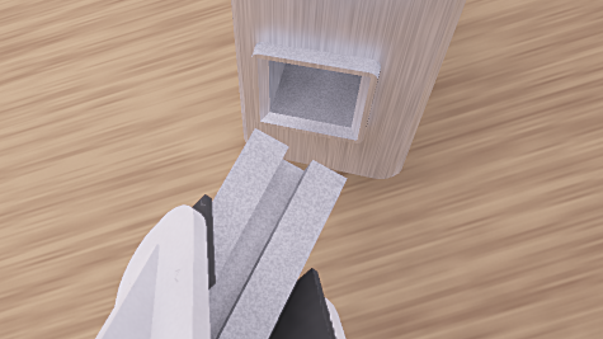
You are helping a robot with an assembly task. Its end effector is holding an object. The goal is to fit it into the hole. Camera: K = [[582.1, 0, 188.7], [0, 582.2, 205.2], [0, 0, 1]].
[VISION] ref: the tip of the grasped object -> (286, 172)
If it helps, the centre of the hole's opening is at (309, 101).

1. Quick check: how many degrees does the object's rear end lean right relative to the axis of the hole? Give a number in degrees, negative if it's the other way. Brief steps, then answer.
Leading end at (286, 172)
30 mm back along its center line: (219, 297)
If it were straight, that would be at (247, 307)
The difference has a component of 29.3 px left
At about 5.31 px/mm, that's 29.3 / 5.31 = 5.5 mm
Its rear end leans asin(5.5 / 30) = 11° that way, so its leading end points right
Answer: -11

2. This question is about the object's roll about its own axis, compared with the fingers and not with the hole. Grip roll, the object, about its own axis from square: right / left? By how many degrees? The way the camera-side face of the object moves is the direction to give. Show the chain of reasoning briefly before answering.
Across its leading end, its midline runs from (244, 149) to (329, 196)
Square in the fingers, that would run from (252, 143) to (319, 200)
So it's rolled about 24° left
Answer: 24 degrees left

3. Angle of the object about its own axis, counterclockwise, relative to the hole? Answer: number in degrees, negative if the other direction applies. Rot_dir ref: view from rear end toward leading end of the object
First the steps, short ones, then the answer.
Across its leading end, its midline runs from (244, 149) to (329, 196)
Matched to the hole, that would run from (243, 155) to (332, 190)
So it's rolled about 16° clockwise
Answer: -16

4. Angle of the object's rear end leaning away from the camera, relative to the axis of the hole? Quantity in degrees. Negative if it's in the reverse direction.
1

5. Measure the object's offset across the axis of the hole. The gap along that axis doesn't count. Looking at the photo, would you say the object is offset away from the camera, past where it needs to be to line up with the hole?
No

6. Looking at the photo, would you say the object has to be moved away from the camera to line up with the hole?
Yes

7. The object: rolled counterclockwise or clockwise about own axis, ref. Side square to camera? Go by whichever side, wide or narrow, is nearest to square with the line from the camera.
Clockwise
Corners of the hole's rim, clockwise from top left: (266, 65), (360, 81), (349, 134), (267, 118)
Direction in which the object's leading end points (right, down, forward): [0.48, -0.81, 0.33]
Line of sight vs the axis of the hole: 55 degrees
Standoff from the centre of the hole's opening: 23.3 mm
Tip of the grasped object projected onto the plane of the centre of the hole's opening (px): (313, 84)
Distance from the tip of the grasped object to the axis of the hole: 6.6 mm
